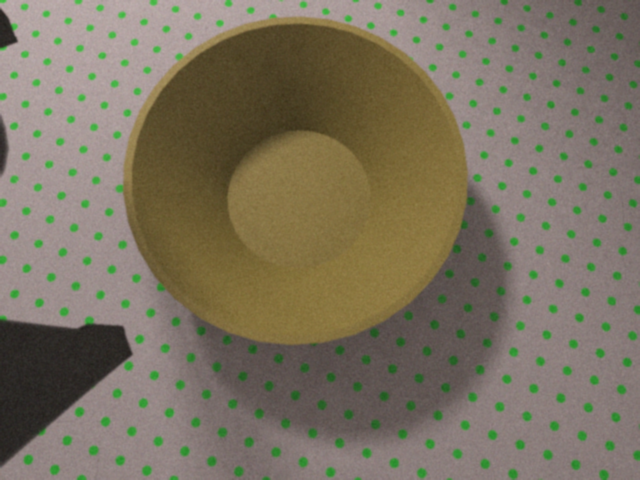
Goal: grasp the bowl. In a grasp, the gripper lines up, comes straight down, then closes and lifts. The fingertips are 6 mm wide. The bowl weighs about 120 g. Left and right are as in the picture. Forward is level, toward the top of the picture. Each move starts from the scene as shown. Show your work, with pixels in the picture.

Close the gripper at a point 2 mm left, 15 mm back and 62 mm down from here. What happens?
Open fingertips: (85, 157) and (166, 369)
Their height above the table: 21 mm
Way in: clear.
Between the pads: nothing. They close 10 mm to the side of it.
Answer: The fingers miss it, and close on air.

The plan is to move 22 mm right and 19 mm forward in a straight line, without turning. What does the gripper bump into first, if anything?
Path of the gripper's tip: (58, 179) to (130, 124)
Height above the table: 83 mm to 83 mm
Nothing is in the way.
Answer: Nothing

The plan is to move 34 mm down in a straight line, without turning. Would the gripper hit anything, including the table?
Path of the gripper's tip: (58, 179) to (104, 207)
Height above the table: 83 mm to 49 mm
Nothing is in the way.
Answer: No
